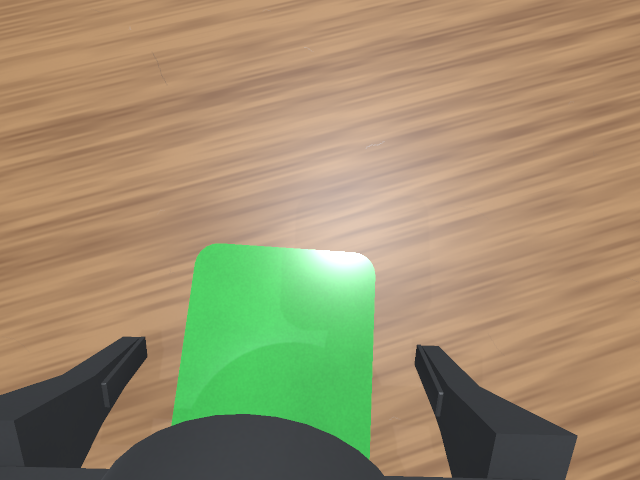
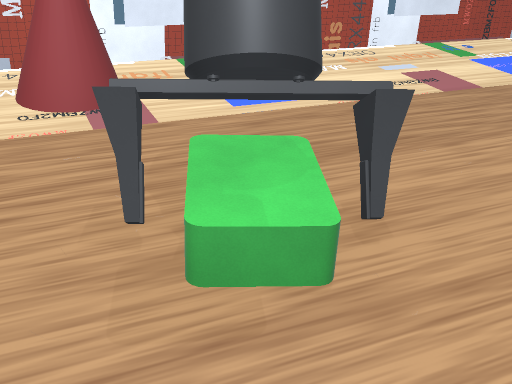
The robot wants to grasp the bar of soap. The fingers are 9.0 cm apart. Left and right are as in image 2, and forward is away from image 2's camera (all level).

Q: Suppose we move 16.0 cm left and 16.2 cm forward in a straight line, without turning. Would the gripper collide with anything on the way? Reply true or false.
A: true
